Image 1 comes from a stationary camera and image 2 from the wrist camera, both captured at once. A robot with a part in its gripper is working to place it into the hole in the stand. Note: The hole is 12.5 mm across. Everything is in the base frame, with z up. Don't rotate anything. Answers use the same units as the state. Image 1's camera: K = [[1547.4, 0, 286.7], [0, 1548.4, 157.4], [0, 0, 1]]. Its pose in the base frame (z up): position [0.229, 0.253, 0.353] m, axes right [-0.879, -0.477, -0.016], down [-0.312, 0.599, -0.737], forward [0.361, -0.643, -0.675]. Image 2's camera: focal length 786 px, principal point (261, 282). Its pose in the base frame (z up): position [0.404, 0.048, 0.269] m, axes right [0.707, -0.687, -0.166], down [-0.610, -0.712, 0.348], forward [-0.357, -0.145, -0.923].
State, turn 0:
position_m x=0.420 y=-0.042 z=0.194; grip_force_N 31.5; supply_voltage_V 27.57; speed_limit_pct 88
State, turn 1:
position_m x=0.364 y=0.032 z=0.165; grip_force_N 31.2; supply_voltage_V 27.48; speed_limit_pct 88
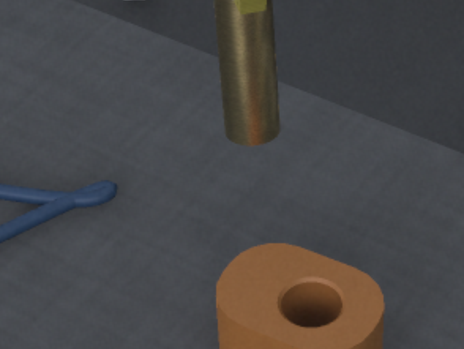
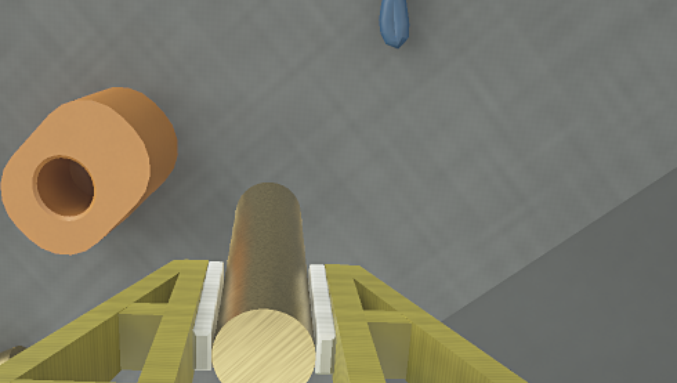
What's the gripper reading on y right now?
0.032
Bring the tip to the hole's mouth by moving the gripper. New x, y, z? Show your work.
Now at x=0.364 y=0.032 z=0.165
Move by x=-0.031 y=0.031 z=-0.009
x: 0.364 - 0.031 = 0.333
y: 0.032 + 0.031 = 0.063
z: 0.165 - 0.009 = 0.156
Final answer: x=0.333 y=0.063 z=0.156
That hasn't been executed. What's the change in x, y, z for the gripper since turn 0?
x=-0.056 y=0.074 z=-0.029
